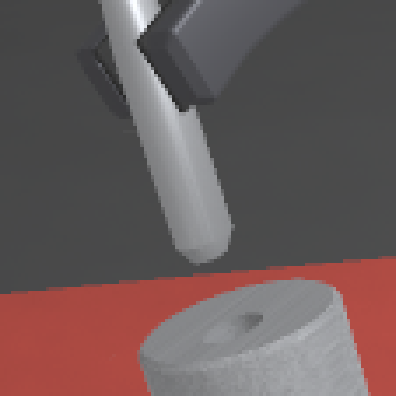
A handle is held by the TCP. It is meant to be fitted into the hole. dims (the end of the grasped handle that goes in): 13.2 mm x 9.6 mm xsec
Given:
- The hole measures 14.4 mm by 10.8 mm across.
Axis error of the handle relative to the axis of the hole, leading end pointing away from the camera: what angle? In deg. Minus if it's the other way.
0
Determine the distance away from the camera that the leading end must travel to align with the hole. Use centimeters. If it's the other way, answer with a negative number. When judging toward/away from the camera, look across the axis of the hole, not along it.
0.00
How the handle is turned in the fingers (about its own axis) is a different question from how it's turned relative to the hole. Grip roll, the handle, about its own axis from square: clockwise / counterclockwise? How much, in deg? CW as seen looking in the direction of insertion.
0°
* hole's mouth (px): (233,328)
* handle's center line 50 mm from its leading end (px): (132,15)
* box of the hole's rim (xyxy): [202, 313, 263, 343]
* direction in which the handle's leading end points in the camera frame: [0.30, 0.91, 0.29]
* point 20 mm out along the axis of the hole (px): (204,236)
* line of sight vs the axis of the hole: 71°
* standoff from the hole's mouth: 1.59 cm
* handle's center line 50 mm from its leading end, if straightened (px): (132,15)
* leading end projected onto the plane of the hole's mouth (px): (233,328)
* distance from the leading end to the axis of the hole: 0.00 cm
